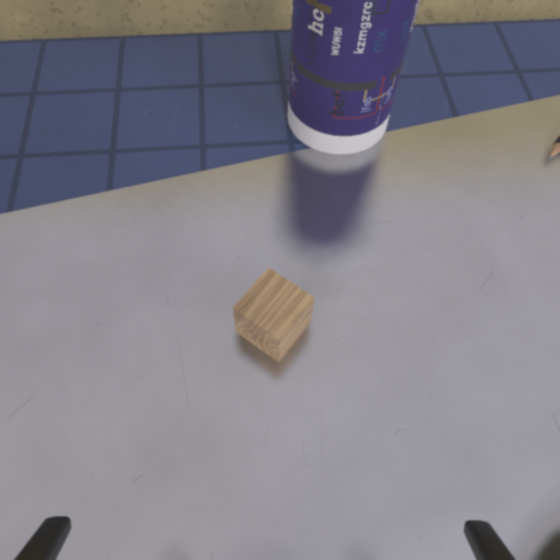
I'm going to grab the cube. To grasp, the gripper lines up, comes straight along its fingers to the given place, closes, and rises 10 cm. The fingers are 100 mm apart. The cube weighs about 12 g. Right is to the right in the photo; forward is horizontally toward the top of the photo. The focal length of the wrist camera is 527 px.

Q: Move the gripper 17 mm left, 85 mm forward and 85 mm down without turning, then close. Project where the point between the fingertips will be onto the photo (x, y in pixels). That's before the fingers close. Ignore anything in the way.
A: (235, 345)

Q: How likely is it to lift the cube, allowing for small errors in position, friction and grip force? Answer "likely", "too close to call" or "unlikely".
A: unlikely

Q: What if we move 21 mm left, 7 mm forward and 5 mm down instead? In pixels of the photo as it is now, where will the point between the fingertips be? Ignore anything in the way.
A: (191, 496)

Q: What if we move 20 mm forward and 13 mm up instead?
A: (269, 433)

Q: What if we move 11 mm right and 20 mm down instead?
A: (307, 532)

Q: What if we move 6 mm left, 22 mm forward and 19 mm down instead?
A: (250, 451)

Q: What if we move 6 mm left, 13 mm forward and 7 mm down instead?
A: (248, 476)

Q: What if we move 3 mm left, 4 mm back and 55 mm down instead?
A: (259, 553)
